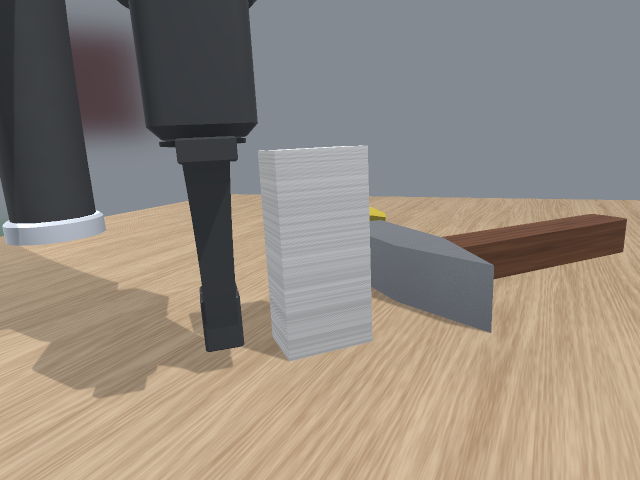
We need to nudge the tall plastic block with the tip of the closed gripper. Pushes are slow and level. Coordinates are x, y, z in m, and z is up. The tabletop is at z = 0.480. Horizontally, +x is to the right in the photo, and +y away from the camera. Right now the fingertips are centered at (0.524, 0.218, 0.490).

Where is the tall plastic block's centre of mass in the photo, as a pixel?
(316, 248)

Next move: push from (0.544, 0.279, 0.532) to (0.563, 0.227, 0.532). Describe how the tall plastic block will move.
It starts to tip over.
